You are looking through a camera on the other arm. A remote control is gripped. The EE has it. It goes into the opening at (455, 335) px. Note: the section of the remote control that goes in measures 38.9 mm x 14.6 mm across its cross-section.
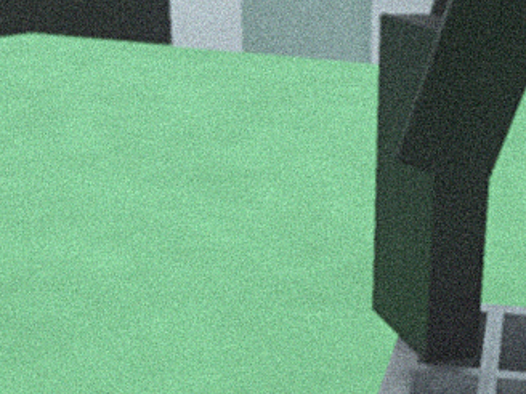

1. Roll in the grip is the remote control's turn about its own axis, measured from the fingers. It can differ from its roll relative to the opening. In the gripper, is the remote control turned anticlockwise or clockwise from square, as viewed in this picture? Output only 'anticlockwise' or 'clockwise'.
anticlockwise

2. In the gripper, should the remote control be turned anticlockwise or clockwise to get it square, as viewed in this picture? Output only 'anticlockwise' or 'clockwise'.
clockwise

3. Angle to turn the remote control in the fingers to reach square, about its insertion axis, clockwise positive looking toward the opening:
+21°

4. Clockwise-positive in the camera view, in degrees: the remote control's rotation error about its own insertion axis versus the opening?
-29°

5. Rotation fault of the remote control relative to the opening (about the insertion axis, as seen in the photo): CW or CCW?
CCW

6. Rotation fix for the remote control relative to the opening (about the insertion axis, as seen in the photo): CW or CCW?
CW

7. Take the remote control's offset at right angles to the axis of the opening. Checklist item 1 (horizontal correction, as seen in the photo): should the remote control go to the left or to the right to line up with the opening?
Right

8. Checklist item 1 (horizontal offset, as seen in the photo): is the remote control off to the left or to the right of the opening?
Left

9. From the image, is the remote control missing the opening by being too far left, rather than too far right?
Yes
